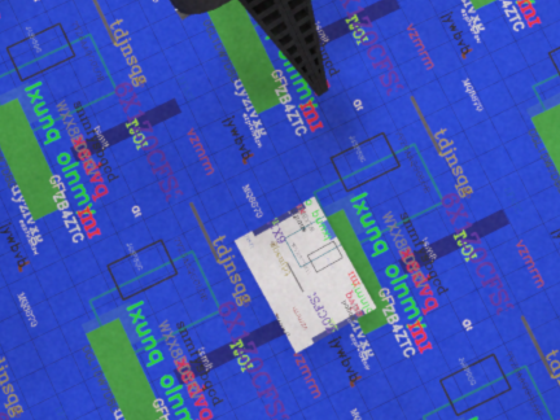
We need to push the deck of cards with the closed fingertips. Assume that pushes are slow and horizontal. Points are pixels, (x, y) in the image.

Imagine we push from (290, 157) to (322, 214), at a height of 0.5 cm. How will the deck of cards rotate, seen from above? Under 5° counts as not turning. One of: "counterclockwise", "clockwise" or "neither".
clockwise
